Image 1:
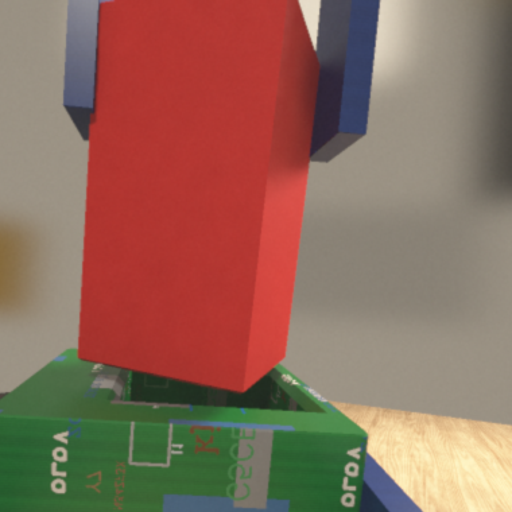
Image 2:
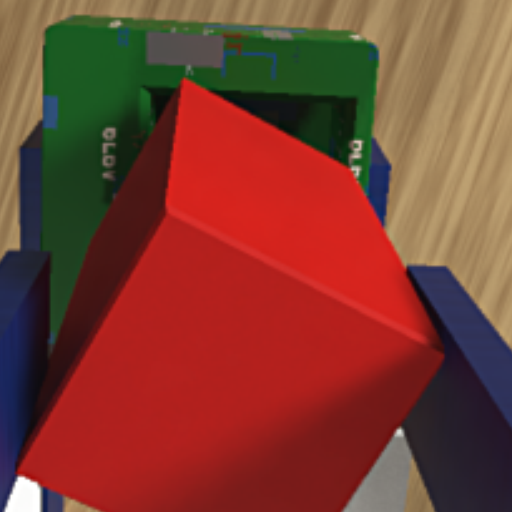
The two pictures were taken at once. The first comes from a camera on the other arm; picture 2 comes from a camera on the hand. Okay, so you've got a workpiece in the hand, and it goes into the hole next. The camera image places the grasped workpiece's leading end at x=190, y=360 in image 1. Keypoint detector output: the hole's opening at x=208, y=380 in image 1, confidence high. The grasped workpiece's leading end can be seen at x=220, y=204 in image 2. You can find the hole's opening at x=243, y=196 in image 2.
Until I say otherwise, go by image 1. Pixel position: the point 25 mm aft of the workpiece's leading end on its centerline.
x=200, y=257

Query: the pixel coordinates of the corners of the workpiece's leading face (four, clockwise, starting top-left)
x=81, y=360, x=158, y=338, x=282, y=359, x=240, y=394

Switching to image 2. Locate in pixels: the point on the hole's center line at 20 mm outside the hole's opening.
x=247, y=227

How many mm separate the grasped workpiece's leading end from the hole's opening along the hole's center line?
5.0 mm

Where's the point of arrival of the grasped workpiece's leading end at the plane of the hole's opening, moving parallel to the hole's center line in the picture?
x=220, y=197

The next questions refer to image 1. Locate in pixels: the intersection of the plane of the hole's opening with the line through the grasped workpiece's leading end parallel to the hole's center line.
x=189, y=379

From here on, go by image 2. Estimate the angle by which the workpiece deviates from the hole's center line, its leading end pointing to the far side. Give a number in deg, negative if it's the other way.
-3

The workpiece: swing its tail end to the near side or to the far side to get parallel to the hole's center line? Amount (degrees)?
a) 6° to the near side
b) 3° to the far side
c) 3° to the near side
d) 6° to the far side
c

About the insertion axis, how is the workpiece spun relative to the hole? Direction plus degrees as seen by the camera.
CW 26°

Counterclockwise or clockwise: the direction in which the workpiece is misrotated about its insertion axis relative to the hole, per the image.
clockwise

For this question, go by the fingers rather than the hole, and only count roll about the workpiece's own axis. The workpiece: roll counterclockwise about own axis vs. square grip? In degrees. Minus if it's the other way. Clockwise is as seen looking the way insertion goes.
-26
